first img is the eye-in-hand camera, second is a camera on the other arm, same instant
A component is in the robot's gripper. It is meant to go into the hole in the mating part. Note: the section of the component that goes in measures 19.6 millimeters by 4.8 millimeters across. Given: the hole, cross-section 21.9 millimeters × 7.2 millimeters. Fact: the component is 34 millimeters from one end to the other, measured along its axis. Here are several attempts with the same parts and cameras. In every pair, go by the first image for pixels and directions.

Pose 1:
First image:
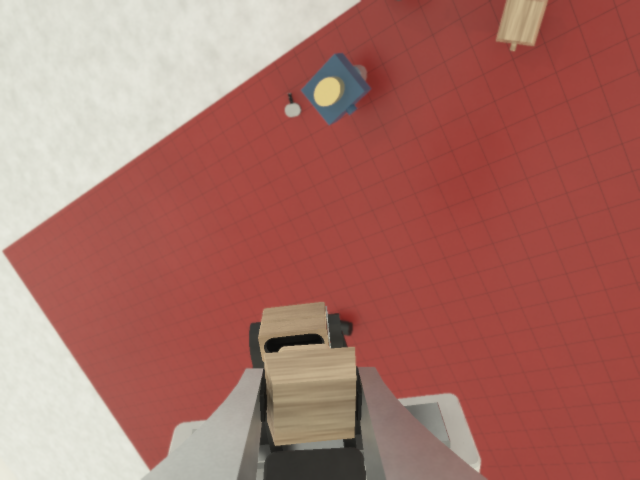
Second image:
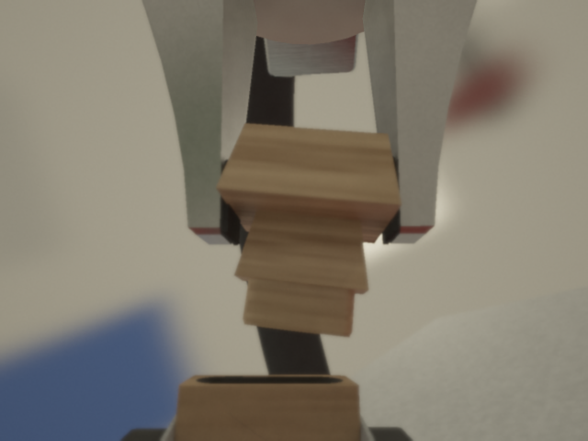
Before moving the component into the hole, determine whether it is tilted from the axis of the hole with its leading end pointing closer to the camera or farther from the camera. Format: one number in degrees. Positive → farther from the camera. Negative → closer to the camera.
1

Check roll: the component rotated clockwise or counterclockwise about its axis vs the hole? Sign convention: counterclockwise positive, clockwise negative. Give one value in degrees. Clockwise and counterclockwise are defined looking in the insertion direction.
-7

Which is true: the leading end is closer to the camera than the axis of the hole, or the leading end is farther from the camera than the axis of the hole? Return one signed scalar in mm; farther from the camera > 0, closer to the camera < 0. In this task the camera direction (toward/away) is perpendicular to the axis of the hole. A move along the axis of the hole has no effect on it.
-3

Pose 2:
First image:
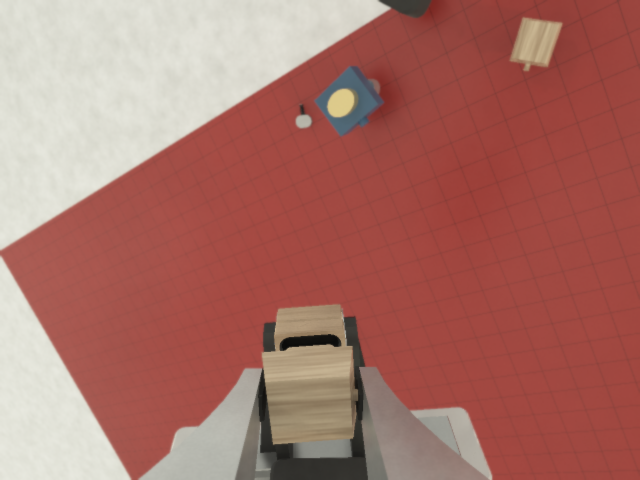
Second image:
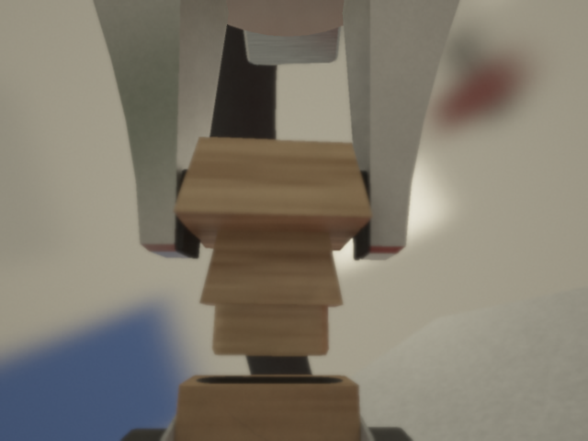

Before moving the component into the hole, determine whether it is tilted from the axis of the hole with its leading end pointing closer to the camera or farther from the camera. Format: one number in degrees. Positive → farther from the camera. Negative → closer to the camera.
0

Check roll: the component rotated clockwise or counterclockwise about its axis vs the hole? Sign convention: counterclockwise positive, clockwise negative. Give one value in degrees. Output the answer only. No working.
0

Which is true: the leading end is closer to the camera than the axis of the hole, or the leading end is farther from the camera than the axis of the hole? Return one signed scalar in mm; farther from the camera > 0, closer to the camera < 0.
0

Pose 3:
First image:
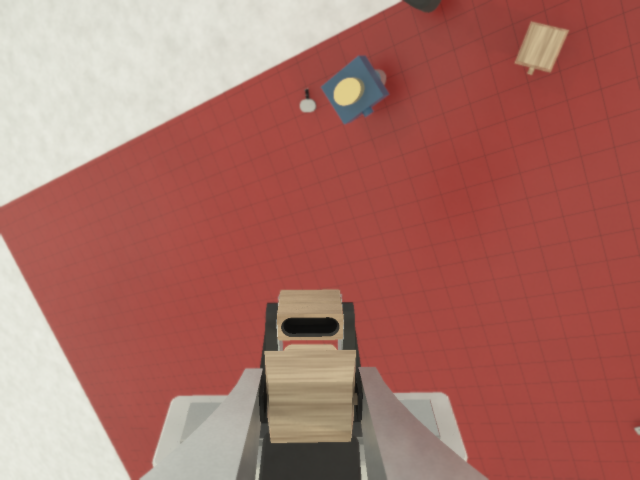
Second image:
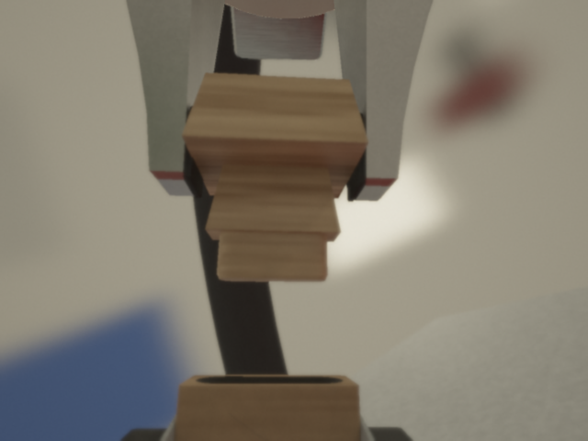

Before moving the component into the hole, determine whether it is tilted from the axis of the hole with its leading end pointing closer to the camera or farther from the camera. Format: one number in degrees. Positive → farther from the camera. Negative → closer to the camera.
0

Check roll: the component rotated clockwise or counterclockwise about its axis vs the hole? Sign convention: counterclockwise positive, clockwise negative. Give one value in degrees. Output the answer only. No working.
0

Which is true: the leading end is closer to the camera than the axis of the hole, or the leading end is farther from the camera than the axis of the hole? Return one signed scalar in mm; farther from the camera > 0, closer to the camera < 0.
0
